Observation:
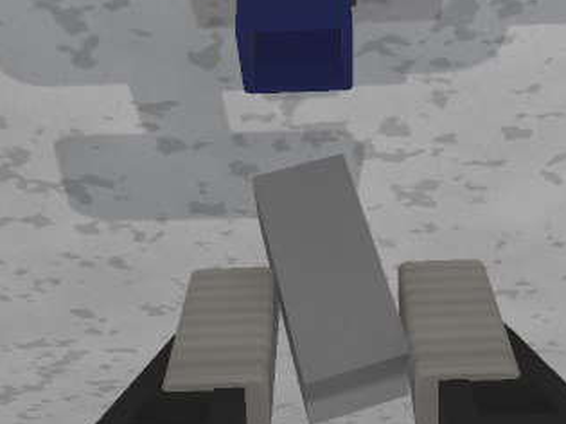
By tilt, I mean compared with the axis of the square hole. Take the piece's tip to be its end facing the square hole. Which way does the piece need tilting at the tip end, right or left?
Right

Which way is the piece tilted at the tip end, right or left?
Left

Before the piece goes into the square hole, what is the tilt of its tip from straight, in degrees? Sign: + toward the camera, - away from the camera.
-4°

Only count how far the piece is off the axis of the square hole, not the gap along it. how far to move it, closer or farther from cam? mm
closer, 14.1 mm

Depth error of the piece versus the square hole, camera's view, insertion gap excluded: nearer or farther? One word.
farther
